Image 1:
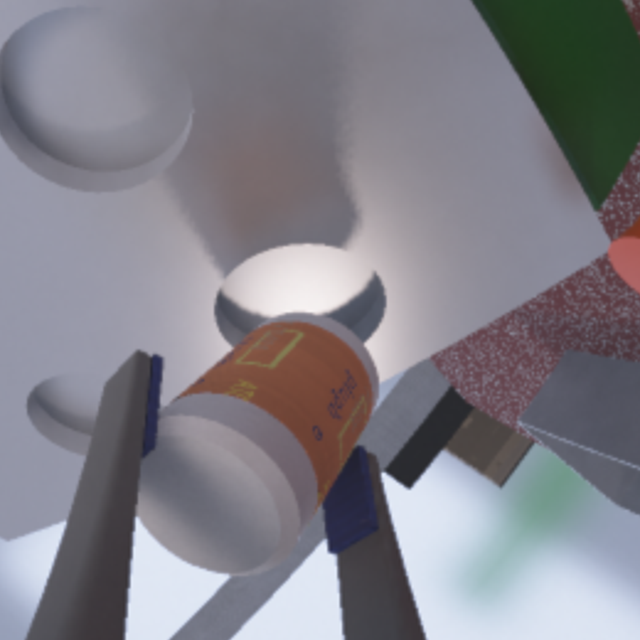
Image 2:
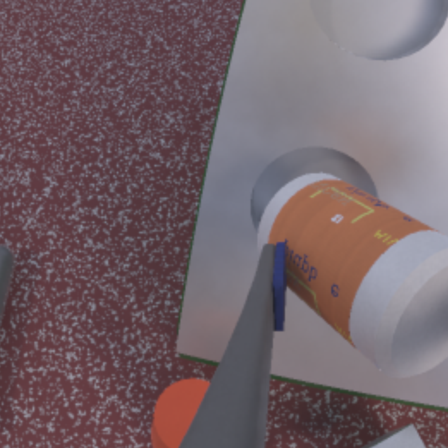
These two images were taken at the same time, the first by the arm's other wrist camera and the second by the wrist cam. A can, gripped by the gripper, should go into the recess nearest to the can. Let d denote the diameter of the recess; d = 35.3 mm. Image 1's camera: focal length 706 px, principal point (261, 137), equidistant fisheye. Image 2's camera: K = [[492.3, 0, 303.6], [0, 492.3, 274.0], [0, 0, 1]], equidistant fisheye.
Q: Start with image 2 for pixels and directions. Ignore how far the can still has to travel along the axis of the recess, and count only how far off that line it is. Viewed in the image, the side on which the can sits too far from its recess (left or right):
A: Left
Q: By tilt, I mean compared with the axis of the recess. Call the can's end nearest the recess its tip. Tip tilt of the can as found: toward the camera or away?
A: As found, the tip is tilted 2° toward the camera.
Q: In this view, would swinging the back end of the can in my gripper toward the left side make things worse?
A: No
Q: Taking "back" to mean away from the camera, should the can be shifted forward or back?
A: back
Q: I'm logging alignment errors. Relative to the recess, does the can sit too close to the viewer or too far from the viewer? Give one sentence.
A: It sits too close to the viewer.
